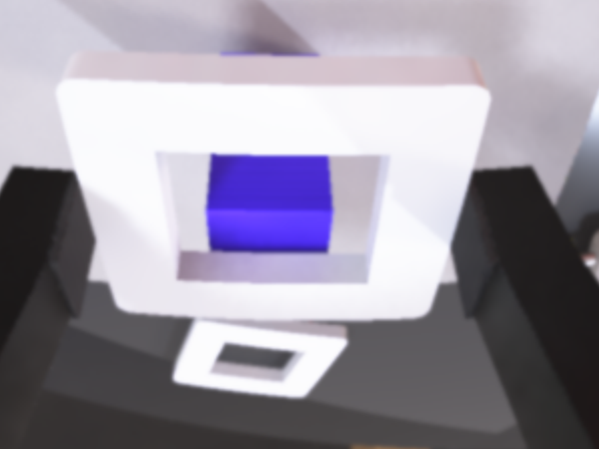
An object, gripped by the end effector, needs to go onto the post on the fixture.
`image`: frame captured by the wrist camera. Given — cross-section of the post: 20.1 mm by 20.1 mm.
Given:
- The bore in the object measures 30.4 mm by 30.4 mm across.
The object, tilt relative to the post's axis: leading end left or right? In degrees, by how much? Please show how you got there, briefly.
Leading end at (273, 194)
10 mm back along its center line: (271, 248)
If it were straight, that would be at (273, 248)
The difference has a component of 1.8 px left
At about 7.27 px/mm, that's 1.8 / 7.27 = 0.2 mm
Its tail end leans asin(0.2 / 10) = 1° that way, so its leading end points right
Final answer: 1 deg right
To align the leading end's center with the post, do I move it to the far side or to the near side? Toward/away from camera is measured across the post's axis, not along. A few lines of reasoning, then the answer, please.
Leading end at (273, 194), post at (269, 247)
Gap along the axis ≈ 2.0 mm
Pushed straight on, it lands at (273, 184)
Its miss has a component of 63.4 px to the near side
Scale that way ≈ 3.82 px/mm
Offset = 63.4 / 3.82 = 16.6 mm
Final answer: far side
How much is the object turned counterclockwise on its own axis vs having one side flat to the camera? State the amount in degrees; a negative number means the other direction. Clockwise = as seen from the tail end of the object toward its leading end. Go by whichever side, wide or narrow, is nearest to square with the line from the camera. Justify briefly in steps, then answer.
Across its leading end, its midline runs from (98, 186) to (449, 192)
Square to the camera, that would run from (98, 184) to (448, 194)
So it's rolled about 1° counterclockwise
Final answer: 1
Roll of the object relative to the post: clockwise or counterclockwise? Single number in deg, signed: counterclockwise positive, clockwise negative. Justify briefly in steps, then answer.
Across its leading end, its midline runs from (98, 186) to (449, 192)
Matched to the post, that would run from (98, 185) to (448, 193)
So it's rolled about 1° counterclockwise
Final answer: 1
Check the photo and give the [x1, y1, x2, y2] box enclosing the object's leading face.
[66, 48, 482, 287]
